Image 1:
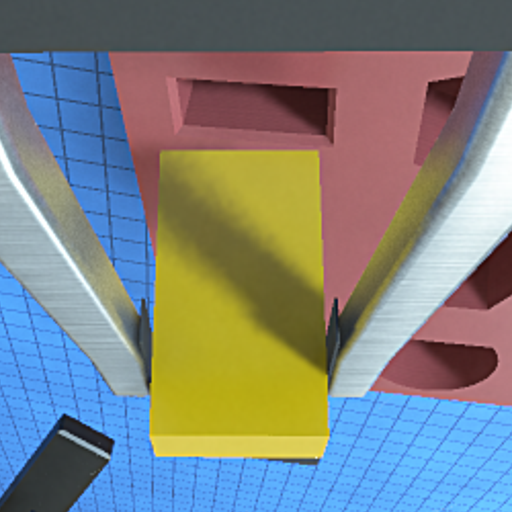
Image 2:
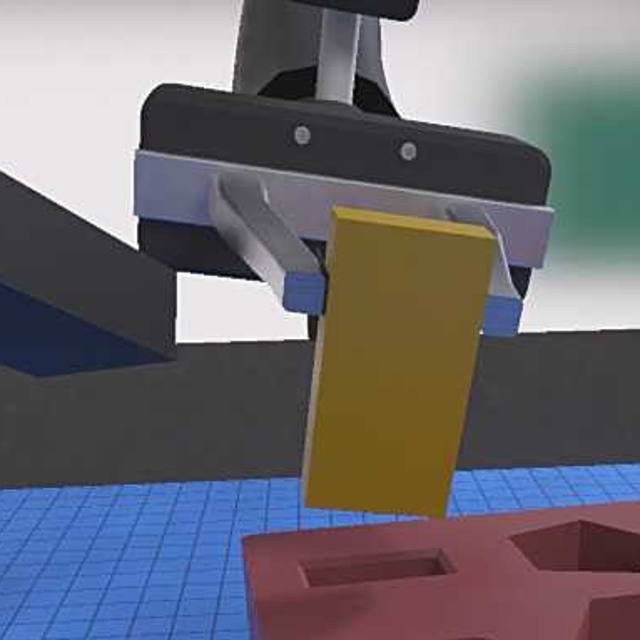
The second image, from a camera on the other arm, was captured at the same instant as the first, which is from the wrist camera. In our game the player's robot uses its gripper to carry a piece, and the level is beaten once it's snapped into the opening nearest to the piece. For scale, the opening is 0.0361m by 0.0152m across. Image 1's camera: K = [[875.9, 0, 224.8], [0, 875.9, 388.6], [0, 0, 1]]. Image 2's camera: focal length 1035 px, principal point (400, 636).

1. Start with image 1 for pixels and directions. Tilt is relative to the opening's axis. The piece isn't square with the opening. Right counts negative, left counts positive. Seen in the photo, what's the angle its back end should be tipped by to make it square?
9.4°

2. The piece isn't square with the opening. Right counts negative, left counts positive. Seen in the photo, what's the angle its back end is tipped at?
-9.4°

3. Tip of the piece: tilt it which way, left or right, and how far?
9.4° to the right

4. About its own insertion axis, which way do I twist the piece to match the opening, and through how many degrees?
Counterclockwise, through 3.5 degrees.

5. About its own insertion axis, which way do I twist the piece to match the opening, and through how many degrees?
Counterclockwise, through 3.5 degrees.

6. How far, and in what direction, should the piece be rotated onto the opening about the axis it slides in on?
3.5 degrees counterclockwise

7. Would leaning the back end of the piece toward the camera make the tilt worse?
No

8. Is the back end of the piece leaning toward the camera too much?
No

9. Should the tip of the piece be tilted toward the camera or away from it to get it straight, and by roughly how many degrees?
Away from the camera, 5.0°
